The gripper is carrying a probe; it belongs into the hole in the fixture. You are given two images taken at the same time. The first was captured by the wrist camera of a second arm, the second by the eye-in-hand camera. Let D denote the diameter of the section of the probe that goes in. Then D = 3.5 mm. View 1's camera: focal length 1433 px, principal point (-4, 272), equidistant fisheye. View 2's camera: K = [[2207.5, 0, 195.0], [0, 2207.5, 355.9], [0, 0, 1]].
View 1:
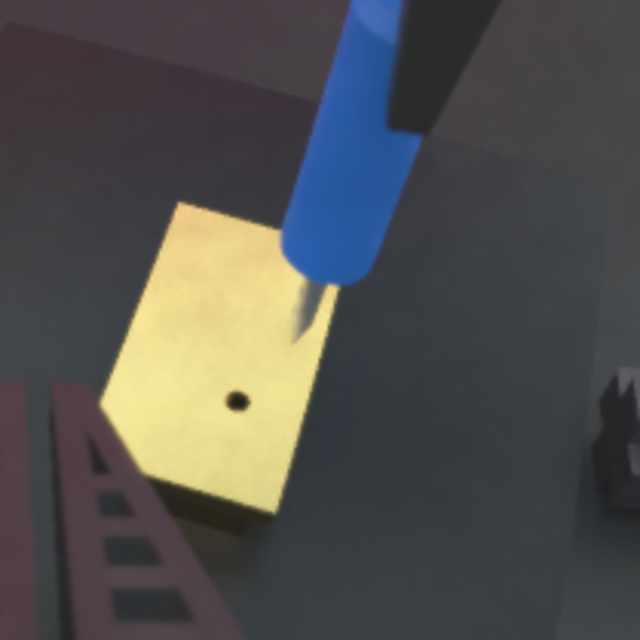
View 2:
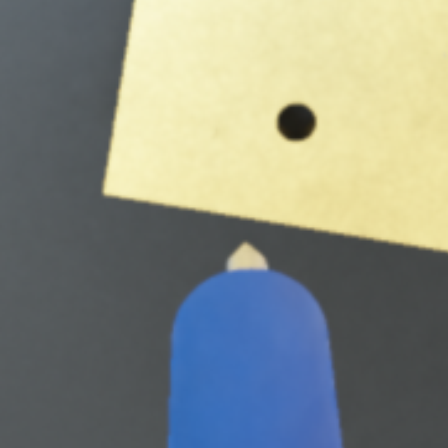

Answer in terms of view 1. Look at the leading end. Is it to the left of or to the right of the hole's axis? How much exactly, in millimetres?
5.4 mm right
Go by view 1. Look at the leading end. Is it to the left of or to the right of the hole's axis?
Right
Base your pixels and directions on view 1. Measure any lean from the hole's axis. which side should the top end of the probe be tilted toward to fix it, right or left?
left
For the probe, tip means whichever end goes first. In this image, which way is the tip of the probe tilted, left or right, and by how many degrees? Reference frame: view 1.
Left, 2.5 degrees
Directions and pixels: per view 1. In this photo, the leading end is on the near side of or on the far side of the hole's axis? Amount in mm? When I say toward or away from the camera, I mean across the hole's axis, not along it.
4.5 mm to the near side
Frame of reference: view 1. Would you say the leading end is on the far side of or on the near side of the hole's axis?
Near side
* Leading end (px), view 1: (292, 342)
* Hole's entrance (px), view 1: (237, 401)
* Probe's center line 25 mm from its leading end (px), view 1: (336, 221)
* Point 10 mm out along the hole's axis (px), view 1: (247, 362)
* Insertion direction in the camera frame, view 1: [-0.02, 0.64, 0.77]
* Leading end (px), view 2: (245, 246)
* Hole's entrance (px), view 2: (296, 122)
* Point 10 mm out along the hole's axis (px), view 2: (300, 152)
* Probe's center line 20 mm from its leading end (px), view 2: (249, 340)
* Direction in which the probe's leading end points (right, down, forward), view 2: [0.00, -0.42, 0.91]
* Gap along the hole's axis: 22.8 mm
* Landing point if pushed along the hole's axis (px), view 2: (240, 168)
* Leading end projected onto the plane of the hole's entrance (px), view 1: (265, 434)
